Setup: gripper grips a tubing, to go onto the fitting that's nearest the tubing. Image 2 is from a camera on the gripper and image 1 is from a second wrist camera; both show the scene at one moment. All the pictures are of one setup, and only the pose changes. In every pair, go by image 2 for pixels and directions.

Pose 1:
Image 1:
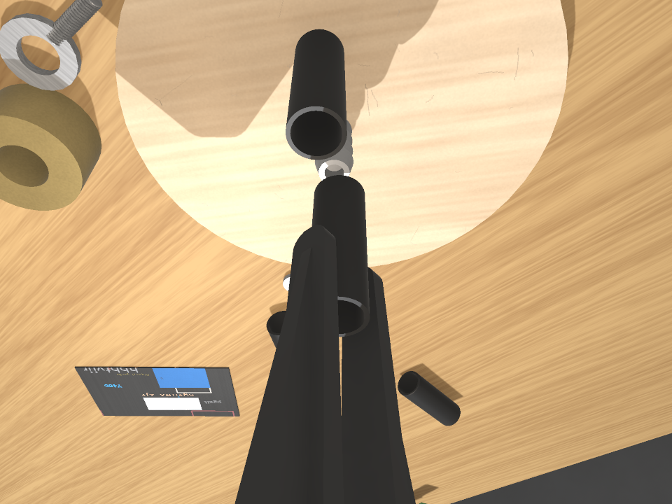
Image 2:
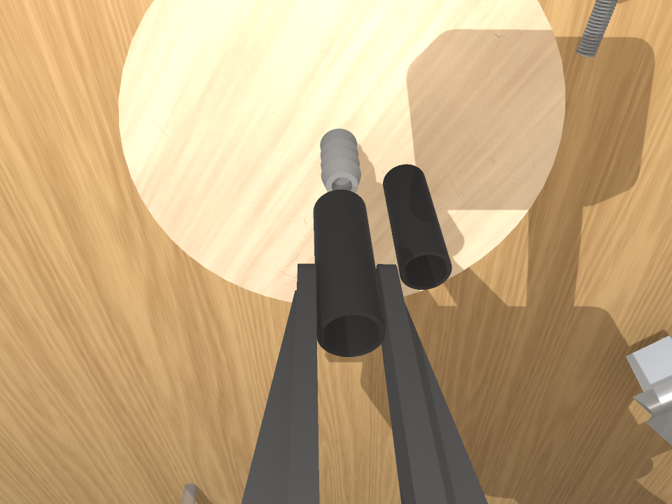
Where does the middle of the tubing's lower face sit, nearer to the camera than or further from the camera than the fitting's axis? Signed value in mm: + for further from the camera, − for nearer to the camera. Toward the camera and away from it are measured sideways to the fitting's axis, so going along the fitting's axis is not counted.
+1.0

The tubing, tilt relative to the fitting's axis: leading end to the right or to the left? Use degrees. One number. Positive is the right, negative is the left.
-1

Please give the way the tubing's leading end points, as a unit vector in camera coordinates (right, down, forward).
[-0.05, -0.65, 0.76]

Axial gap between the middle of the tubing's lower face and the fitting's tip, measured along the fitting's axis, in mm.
10.8 mm

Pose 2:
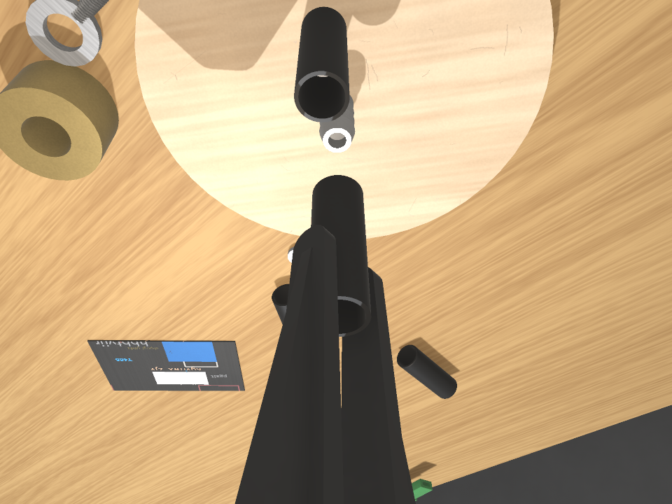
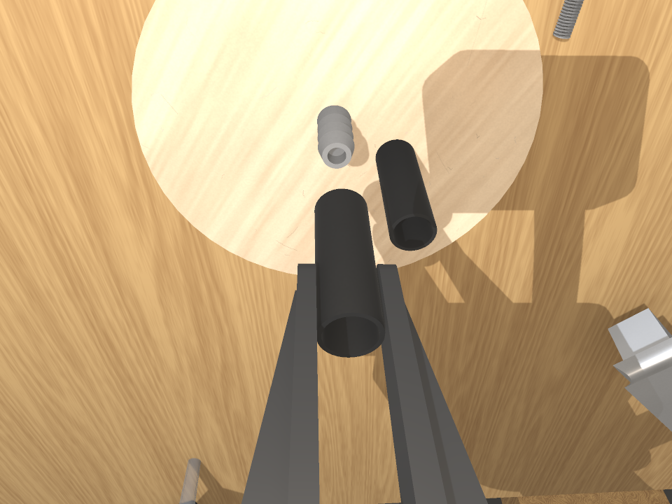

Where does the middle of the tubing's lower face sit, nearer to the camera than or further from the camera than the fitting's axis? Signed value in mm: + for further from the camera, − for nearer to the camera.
0.0

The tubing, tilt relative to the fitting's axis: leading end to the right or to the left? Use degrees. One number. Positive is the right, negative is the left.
0

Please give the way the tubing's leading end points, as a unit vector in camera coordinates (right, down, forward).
[-0.04, -0.66, 0.75]

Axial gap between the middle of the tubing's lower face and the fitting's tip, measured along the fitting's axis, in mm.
28.9 mm
